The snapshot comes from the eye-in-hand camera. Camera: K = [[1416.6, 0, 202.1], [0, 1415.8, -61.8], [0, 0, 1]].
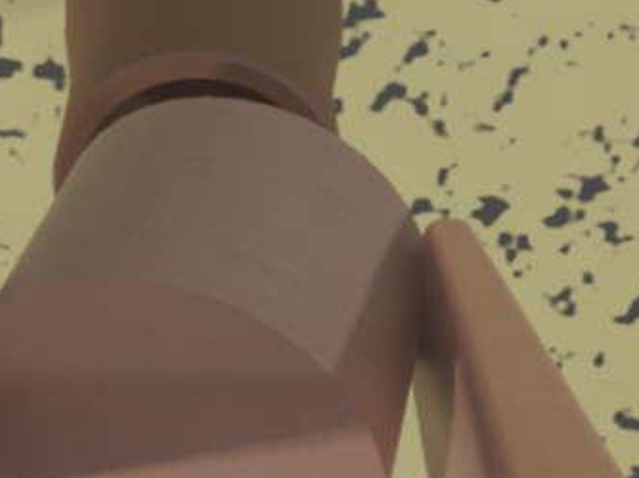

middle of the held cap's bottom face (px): (241, 255)
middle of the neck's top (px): (198, 186)
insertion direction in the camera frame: [0.01, -0.35, 0.94]
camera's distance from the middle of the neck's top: 13.8 cm
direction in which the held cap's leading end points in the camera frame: [0.27, -0.45, 0.85]
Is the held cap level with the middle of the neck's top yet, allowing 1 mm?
no
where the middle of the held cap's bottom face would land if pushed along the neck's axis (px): (239, 182)
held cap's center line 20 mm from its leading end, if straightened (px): (244, 405)
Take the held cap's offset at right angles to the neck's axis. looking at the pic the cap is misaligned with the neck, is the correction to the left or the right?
to the left
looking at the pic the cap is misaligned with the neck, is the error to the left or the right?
to the right
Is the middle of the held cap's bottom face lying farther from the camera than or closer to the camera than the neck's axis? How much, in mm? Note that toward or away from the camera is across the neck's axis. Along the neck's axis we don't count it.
0 mm
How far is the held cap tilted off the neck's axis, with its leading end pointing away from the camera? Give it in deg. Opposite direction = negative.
-7
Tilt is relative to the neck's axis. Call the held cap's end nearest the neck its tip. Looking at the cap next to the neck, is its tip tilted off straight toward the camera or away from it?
Its tip is tilted off toward the camera.
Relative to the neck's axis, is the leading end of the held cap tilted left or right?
right
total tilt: 17 degrees
